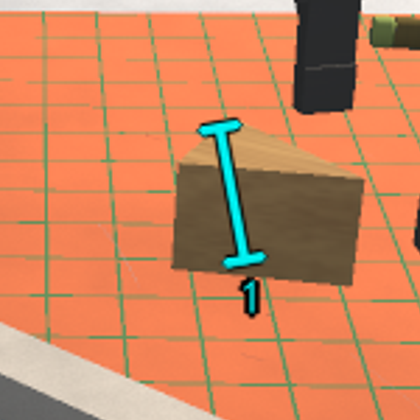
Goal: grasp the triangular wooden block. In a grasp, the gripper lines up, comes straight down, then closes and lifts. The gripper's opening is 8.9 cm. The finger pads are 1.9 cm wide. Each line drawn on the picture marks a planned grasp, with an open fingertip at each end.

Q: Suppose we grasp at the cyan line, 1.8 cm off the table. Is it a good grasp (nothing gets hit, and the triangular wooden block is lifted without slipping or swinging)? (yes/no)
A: yes
